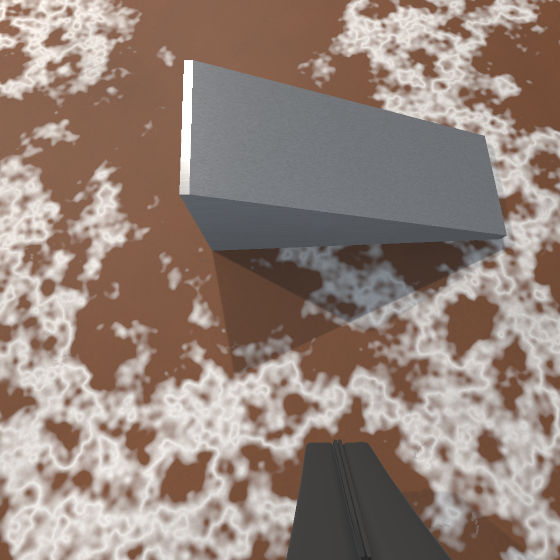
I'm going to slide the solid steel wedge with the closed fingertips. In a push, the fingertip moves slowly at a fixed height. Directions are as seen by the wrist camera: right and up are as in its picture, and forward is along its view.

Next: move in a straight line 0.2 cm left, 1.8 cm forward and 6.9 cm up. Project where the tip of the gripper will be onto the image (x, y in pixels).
[318, 168]

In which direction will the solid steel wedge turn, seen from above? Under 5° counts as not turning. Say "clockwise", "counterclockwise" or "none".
none

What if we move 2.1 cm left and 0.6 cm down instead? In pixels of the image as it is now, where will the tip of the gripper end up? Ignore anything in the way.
[237, 493]
